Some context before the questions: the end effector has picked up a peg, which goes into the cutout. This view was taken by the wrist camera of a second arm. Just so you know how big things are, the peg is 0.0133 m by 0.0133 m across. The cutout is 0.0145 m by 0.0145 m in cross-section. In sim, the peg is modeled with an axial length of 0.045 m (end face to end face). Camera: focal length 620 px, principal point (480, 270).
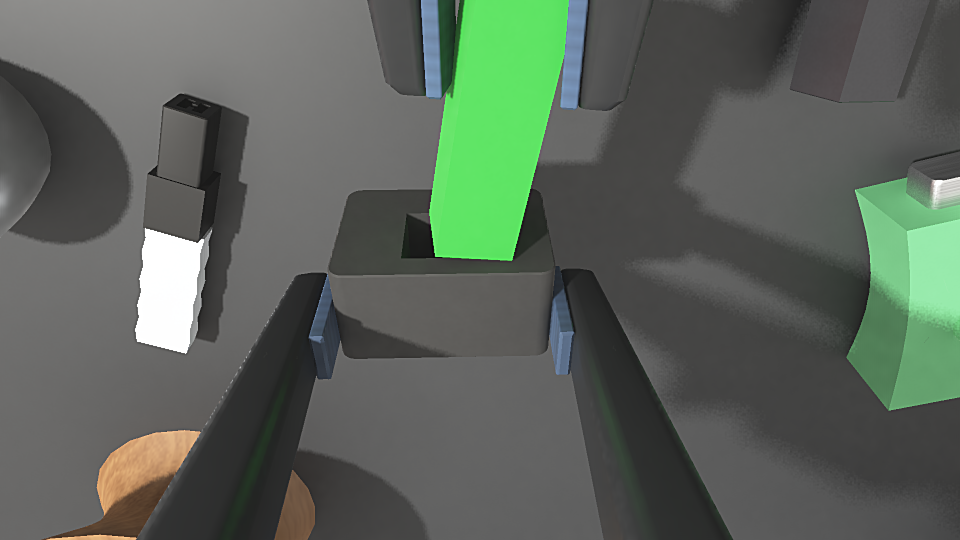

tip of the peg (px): (469, 237)
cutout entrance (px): (443, 234)
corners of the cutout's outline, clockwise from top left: (406, 213), (482, 212), (484, 257), (400, 258)
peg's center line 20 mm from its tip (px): (488, 134)
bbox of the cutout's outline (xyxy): [400, 212, 484, 258]
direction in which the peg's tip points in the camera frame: [-0.17, 0.78, 0.60]
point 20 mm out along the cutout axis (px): (439, 133)
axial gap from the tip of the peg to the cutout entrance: 1 mm
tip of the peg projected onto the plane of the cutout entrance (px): (469, 243)
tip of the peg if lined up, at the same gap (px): (443, 228)

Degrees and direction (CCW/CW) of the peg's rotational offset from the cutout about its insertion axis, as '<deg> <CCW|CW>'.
6.7 CCW

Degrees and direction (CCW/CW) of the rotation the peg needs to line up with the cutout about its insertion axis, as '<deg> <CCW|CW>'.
6.7 CW

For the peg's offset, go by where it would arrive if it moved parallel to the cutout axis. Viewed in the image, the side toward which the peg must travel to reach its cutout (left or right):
Left

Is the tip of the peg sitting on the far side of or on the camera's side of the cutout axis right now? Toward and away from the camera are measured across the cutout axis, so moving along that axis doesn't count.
camera's side

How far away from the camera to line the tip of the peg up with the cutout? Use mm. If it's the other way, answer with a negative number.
3

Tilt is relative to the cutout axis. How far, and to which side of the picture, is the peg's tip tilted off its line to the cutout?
9.8° to the left

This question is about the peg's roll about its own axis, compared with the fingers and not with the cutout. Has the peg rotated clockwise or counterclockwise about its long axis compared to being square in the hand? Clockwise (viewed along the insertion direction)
counterclockwise
